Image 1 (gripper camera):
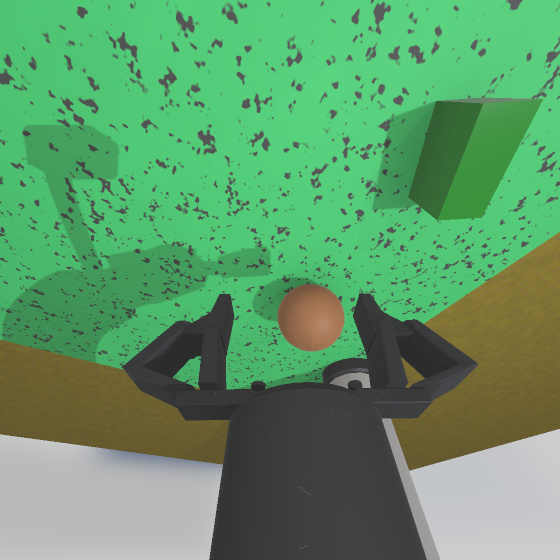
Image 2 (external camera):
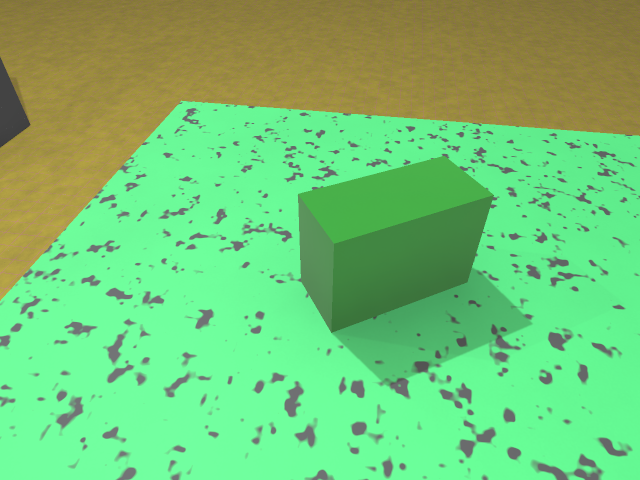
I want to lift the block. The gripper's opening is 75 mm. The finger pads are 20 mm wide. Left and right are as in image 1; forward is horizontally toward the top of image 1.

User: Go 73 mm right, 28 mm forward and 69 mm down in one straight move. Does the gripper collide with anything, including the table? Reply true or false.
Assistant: true
